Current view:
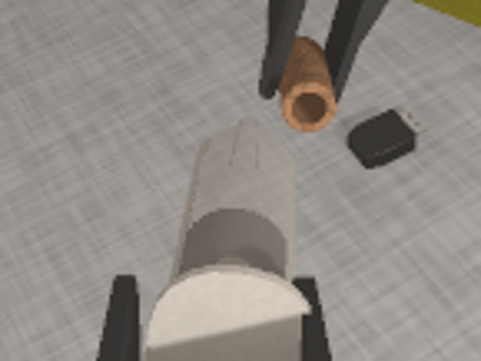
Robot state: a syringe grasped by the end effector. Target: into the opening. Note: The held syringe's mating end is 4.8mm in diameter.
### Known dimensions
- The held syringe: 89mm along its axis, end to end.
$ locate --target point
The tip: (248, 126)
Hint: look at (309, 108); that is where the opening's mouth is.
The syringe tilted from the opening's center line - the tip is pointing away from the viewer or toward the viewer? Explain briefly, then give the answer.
If it were straight, the syringe would be seen about 26° from end-on
It's seen about 24° from end-on
Its rear end leans 26 - 24 = 2° toward the viewer, so its tip points away from the viewer
So: away
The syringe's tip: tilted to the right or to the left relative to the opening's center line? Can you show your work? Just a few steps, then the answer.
Tip at (248, 126)
50 mm back along its center line: (232, 279)
If it were straight, that would be at (254, 289)
The difference has a component of 20.4 px to the left
At about 7.5 px/mm, that's 20.4 / 7.5 = 2.7 mm
Its rear end leans asin(2.7 / 50) = 3° that way, so its tip points to the right
So: right
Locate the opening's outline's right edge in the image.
(326, 106)
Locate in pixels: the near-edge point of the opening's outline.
(307, 92)
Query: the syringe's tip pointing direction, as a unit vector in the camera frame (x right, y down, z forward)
[0.07, -0.37, 0.92]
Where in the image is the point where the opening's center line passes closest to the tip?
(309, 113)
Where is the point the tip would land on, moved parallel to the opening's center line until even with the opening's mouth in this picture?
(248, 121)
